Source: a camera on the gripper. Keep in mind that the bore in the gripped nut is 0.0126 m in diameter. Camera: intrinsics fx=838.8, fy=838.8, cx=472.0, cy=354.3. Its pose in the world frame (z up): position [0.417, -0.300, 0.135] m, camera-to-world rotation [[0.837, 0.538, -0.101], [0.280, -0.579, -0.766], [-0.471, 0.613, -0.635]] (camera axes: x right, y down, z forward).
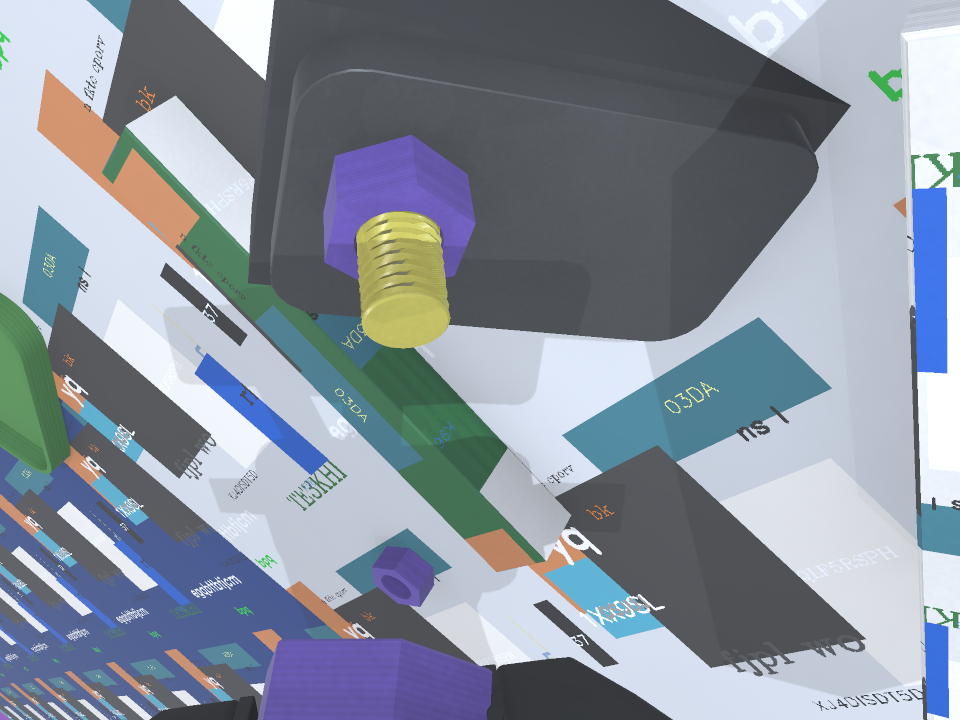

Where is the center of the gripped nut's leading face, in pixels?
(376, 668)

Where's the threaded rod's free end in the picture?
(406, 323)

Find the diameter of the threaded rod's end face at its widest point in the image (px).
88

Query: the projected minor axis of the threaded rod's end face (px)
53

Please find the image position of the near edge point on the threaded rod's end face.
(405, 295)

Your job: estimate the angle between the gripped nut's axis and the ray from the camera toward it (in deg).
76

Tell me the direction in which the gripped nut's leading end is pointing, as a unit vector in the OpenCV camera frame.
[0.06, -0.82, 0.57]

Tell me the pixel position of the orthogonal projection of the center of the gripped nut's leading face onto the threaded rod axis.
(438, 679)

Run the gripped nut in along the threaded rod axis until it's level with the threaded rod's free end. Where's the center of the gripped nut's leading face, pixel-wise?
(357, 296)

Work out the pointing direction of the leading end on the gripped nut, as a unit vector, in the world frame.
[-0.45, 0.05, -0.89]

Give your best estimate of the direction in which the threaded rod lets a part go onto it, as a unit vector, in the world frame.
[-0.59, 0.00, -0.81]

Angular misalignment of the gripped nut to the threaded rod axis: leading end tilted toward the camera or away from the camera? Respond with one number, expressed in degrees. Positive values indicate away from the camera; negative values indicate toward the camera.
-1

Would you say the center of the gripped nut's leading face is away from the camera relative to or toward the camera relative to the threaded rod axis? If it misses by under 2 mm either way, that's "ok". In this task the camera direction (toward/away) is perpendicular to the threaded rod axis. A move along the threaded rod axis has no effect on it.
toward

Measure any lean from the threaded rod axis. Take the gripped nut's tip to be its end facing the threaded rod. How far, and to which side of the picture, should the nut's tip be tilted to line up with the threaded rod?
10° to the left

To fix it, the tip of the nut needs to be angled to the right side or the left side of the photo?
It needs to be angled to the left side.
